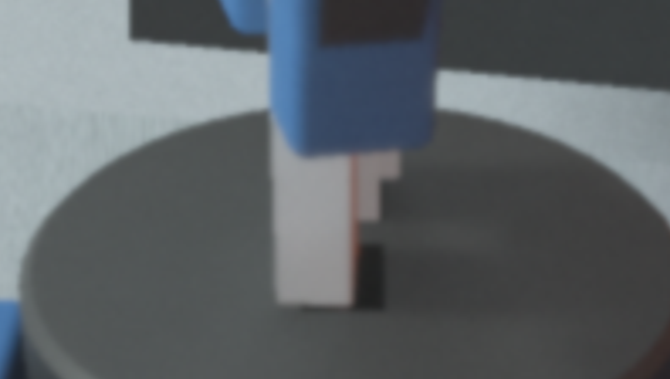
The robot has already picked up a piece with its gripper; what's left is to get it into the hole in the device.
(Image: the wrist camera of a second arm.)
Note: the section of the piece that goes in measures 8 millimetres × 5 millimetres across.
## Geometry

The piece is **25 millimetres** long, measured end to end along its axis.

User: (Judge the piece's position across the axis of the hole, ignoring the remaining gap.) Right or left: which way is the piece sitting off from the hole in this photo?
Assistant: left

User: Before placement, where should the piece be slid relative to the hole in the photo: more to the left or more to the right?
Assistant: It should be slid more to the right.
